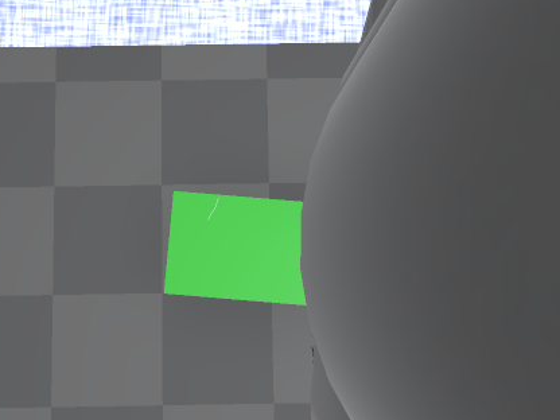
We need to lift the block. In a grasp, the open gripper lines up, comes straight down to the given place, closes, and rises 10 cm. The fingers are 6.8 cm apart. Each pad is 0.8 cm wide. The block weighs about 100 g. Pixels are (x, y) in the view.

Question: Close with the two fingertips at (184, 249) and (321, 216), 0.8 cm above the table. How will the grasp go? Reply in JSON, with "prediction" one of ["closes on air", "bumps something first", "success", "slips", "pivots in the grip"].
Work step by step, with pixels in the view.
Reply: Way in: a finger hits the block at (167, 259).
Answer: {"prediction": "bumps something first"}
